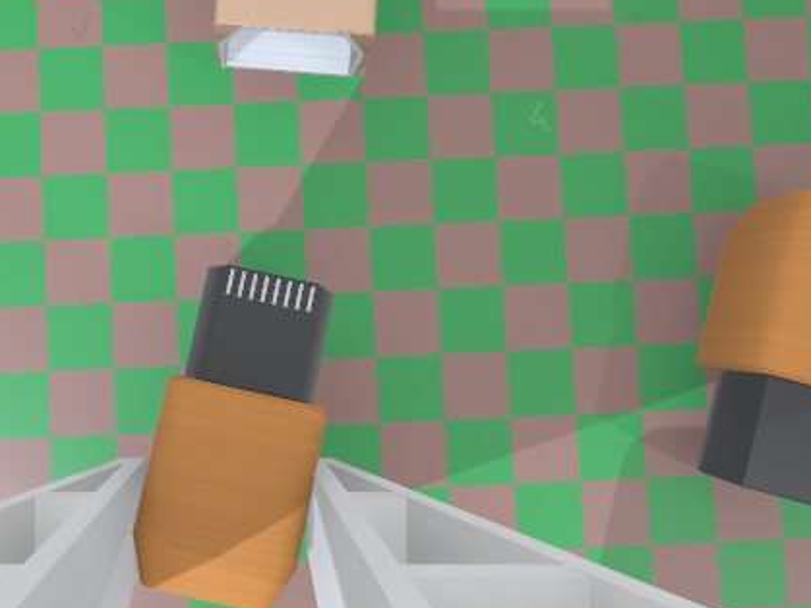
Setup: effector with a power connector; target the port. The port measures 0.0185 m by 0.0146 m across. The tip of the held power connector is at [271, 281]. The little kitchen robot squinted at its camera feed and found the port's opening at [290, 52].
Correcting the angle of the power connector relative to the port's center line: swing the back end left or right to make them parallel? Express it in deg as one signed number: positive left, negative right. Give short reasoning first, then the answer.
Leading end at [271, 281]
30 mm back along its center line: [226, 491]
If it were straight, that would be at [255, 492]
The difference has a component of 28.9 px left
At about 7.16 px/mm, that's 28.9 / 7.16 = 4.0 mm
Its back end leans asin(4.0 / 30) = 8° that way, so its leading end points right
Final answer: -8
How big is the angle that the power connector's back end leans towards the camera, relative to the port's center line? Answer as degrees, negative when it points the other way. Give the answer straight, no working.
5
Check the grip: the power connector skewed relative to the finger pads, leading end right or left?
Right
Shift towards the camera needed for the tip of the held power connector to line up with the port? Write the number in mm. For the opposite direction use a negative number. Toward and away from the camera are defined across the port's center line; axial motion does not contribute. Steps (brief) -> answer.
Leading end at [271, 281], port at [290, 52]
Gap along the axis ≈ 32.3 mm
Pushed straight in, it lands at [287, 60]
Its miss has a component of 7.5 px away from the camera
Scale that way ≈ 2.52 px/mm
Offset = 7.5 / 2.52 = 3.0 mm
Final answer: 3.0
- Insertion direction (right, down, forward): [0.08, -1.00, 0.05]
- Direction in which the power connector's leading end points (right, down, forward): [0.21, -0.97, 0.13]
